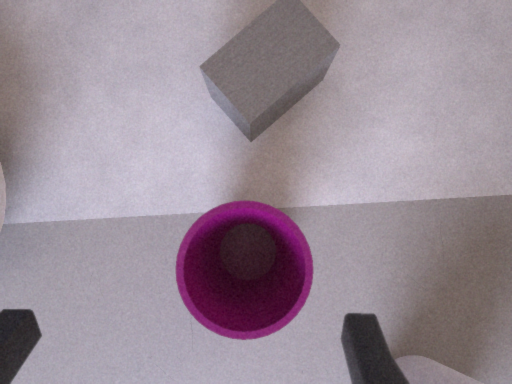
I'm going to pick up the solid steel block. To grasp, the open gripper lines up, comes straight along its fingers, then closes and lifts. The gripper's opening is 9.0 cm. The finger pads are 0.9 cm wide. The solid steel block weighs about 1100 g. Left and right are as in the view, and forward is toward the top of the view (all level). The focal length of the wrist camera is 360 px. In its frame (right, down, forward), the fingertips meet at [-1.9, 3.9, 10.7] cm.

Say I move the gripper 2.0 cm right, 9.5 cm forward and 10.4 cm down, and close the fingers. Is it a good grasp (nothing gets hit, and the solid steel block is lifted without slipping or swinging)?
No
